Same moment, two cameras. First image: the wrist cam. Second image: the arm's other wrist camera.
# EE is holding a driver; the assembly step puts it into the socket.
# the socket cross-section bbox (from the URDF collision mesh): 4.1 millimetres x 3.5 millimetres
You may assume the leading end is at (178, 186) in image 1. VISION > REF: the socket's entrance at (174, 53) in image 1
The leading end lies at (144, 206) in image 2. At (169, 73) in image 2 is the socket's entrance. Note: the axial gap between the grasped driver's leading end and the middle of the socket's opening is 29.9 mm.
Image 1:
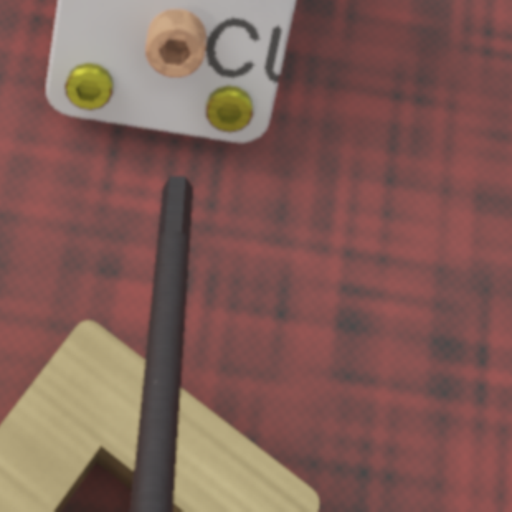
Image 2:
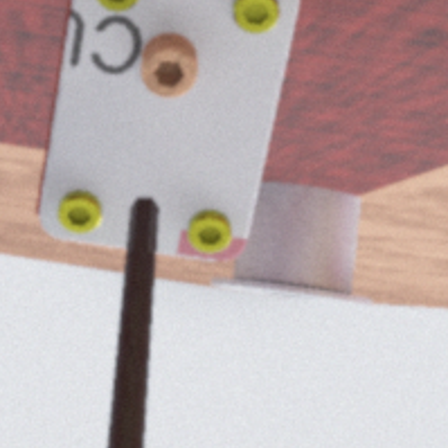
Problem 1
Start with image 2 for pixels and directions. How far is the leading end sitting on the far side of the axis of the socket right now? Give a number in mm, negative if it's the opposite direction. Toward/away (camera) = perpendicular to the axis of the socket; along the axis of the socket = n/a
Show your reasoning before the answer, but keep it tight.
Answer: Image 2: leading end at (144, 206), socket at (169, 73)
Image 1: leading end at (178, 186), socket at (174, 53)
Let g be the gap along the axis, d the offset away from image 2's camera, and s the offset to the right in image 2
s ≈ -2.0 mm
In image 2 it looks 14.2 mm out along the axis: 0.44 g + 0.9 d + 0.01 s = 14.2
In image 1 it looks 13.4 mm out along the axis: 0.48 g - 0.87 d + 0.06 s = 13.4
Solving: g = 30.1 mm, d = 1.1 mm
=> +1.1
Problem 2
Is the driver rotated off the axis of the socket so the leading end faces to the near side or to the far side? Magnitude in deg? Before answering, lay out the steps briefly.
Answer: If it were straight, the driver would be seen about 32° from end-on
It's seen about 34° from end-on
Its back end leans 34 - 32 = 2° to the far side, so its leading end points to the near side
=> 2° to the near side
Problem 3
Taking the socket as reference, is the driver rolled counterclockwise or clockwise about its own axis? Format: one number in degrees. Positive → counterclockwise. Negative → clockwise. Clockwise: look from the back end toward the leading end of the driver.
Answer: +10
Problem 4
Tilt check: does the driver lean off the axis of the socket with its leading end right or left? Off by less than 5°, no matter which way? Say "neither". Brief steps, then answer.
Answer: Leading end at (144, 206)
30 mm back along its center line: (129, 403)
If it were straight, that would be at (132, 396)
The difference has a component of 3.3 px left
At about 11.66 px/mm, that's 3.3 / 11.66 = 0.3 mm
Its back end leans asin(0.3 / 30) = 1° that way, so its leading end points right
=> neither
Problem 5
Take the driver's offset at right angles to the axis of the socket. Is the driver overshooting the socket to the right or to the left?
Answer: left
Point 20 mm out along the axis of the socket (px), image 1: (164, 141)
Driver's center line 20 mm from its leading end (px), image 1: (167, 311)
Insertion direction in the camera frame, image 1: [0.01, -0.39, 0.92]
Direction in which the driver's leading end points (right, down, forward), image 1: [0.00, -0.37, 0.93]
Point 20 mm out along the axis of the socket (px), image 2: (165, 152)
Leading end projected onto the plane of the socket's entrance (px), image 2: (152, 80)
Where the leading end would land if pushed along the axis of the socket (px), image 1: (191, 46)
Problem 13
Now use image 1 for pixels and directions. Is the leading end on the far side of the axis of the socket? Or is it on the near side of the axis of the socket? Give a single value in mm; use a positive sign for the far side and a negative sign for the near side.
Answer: -1.2
